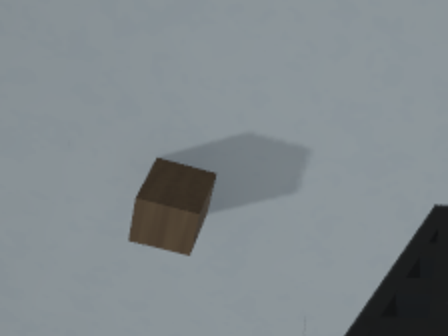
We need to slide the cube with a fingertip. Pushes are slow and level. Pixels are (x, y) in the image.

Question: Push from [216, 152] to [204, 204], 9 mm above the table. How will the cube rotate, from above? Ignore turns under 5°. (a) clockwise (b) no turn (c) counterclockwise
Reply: a
